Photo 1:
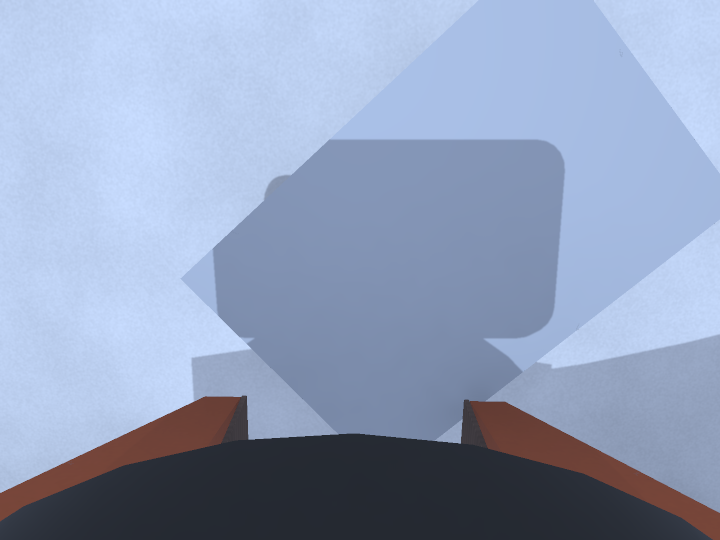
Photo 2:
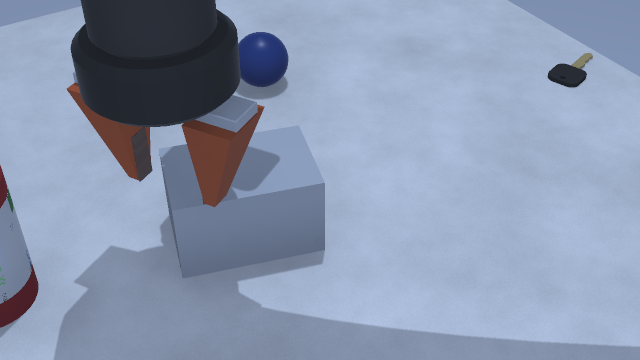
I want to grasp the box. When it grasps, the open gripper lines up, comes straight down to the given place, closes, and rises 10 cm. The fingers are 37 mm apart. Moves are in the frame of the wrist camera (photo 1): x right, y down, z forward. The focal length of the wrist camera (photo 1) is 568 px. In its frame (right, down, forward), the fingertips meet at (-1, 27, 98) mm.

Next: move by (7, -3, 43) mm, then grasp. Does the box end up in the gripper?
No

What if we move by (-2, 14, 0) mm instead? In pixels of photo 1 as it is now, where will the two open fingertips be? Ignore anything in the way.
(237, 501) and (451, 505)

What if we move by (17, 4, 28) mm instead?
(350, 407) and (516, 410)

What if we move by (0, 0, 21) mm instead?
(267, 395) and (444, 398)

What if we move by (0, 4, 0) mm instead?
(248, 447) and (461, 450)
